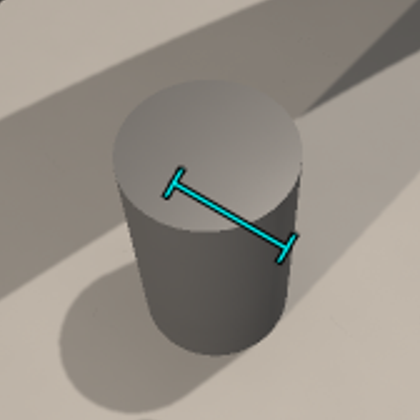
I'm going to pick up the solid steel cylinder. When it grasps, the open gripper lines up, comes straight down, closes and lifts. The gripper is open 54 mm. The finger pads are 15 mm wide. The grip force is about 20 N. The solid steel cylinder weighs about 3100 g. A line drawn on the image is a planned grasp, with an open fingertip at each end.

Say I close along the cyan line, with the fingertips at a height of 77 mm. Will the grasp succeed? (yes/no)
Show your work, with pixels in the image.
Open fingertips: (173, 183) and (286, 248)
Way in: a finger hits the solid steel cylinder at (153, 141).
Answer: no
